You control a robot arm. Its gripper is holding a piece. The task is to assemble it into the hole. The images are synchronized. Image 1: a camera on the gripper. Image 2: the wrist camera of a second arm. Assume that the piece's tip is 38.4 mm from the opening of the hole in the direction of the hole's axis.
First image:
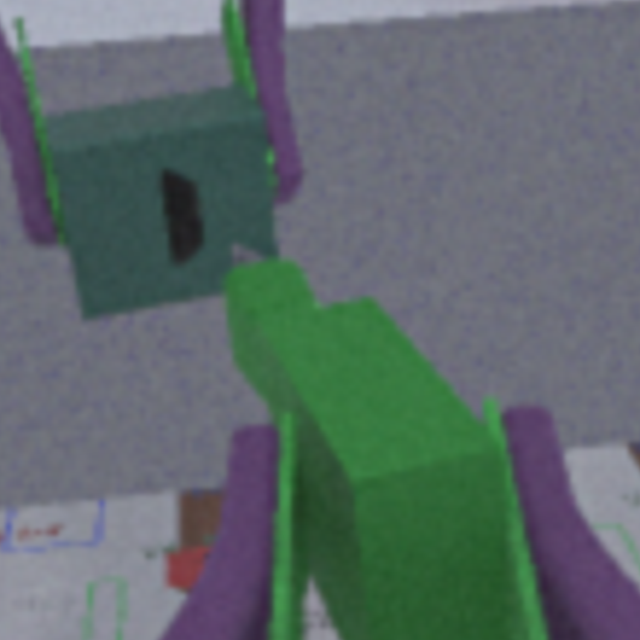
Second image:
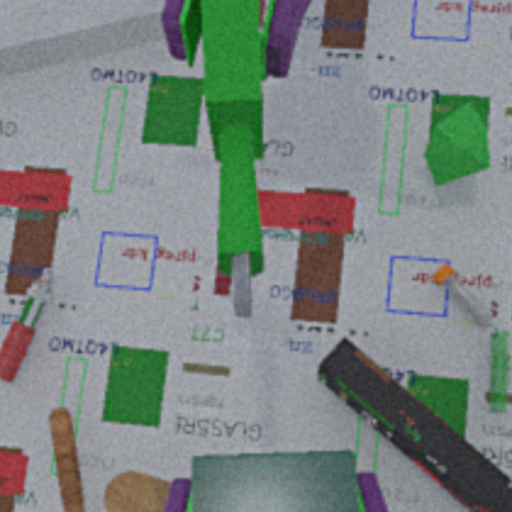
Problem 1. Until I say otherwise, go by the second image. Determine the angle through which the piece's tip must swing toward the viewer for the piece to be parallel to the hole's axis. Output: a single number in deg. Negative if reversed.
8.3

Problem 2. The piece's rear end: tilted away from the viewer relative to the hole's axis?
no

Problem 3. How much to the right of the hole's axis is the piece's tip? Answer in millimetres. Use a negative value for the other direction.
-4.3

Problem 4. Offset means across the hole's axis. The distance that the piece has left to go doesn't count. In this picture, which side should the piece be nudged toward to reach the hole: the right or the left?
It should be nudged toward the right.

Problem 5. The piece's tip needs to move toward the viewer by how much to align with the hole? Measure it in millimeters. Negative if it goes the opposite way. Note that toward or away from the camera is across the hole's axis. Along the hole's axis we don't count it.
-3.5

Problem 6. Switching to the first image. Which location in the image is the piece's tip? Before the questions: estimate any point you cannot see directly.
[252, 292]

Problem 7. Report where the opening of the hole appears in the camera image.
[183, 216]

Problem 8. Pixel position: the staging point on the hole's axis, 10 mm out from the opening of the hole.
[193, 240]

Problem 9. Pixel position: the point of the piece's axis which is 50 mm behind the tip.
[336, 427]

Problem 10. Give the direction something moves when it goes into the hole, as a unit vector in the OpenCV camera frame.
[-0.26, -0.47, 0.84]

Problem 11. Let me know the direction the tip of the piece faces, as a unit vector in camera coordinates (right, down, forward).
[-0.25, -0.34, 0.91]

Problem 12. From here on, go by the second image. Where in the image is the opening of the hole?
[265, 464]

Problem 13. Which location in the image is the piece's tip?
[242, 310]

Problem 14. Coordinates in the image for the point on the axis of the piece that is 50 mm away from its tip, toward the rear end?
[236, 117]

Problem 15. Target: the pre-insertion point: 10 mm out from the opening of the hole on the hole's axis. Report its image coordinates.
[263, 424]

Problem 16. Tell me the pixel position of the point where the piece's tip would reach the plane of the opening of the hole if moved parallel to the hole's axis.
[246, 462]

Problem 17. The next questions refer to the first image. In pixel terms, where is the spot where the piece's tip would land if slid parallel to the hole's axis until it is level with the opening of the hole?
[205, 192]
